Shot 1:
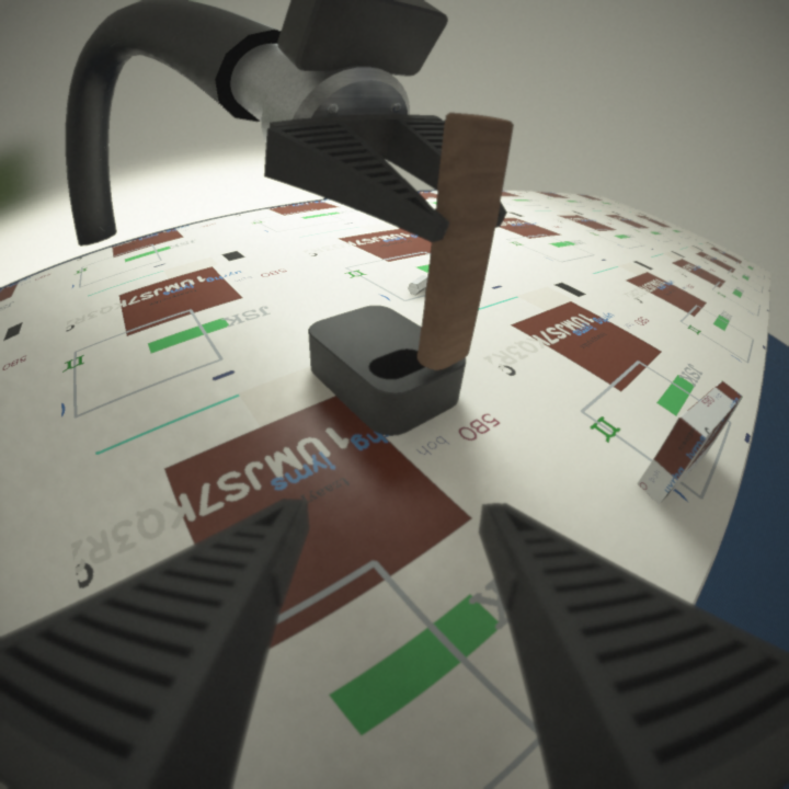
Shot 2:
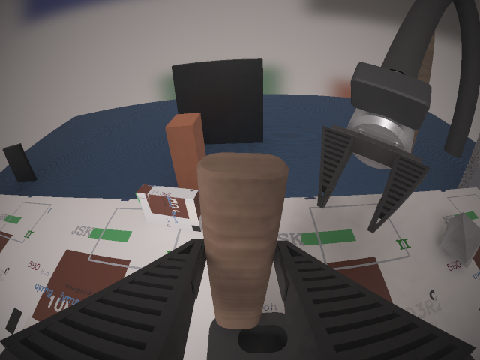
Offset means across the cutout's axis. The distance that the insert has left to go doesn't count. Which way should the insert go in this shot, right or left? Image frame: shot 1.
It should go left.
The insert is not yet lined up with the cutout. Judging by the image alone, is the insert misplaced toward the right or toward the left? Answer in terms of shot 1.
Toward the right
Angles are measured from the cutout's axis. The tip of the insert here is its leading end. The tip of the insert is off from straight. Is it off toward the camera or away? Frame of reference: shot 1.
away
